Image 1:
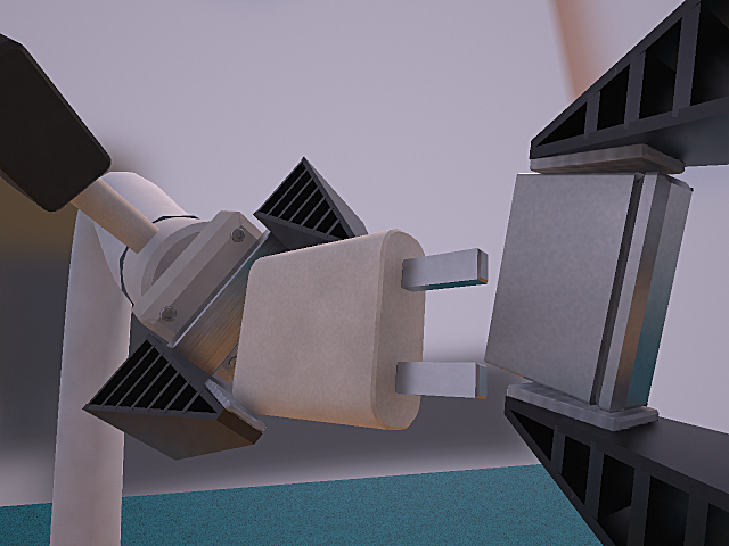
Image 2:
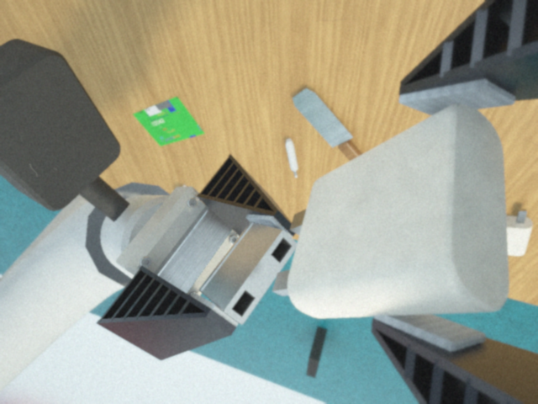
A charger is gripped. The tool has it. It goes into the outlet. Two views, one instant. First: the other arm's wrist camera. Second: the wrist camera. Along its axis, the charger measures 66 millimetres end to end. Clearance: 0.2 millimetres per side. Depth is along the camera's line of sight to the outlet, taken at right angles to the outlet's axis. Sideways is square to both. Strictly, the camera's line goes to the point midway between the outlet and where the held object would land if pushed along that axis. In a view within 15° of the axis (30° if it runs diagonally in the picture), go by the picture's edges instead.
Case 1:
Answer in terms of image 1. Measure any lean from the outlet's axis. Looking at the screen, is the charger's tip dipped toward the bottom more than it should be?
No
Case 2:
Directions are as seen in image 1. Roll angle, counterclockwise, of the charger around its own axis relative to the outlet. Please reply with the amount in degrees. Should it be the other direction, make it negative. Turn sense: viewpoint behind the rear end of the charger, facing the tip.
11
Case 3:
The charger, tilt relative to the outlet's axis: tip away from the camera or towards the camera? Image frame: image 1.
Away
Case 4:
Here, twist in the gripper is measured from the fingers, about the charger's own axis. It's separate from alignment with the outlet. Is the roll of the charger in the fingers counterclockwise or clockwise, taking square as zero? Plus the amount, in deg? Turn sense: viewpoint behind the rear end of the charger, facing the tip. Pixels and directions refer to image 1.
Clockwise, 24 degrees
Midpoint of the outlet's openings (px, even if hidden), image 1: [516, 271]
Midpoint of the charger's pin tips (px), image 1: [483, 321]
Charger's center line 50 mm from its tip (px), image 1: [303, 330]
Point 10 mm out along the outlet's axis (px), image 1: [475, 262]
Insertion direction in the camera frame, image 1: [0.56, 0.16, -0.81]
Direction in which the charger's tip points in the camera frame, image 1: [0.76, -0.11, -0.64]
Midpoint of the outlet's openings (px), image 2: [263, 276]
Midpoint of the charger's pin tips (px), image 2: [287, 253]
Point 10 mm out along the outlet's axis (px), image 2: [279, 284]
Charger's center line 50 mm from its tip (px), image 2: [411, 214]
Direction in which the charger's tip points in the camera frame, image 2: [-0.50, 0.29, 0.81]
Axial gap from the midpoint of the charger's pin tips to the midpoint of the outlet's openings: 5 mm
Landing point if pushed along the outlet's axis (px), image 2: [279, 250]
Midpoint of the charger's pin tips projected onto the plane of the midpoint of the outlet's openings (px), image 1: [504, 328]
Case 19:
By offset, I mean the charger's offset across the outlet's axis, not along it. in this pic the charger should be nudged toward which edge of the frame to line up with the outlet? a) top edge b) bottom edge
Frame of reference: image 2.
b
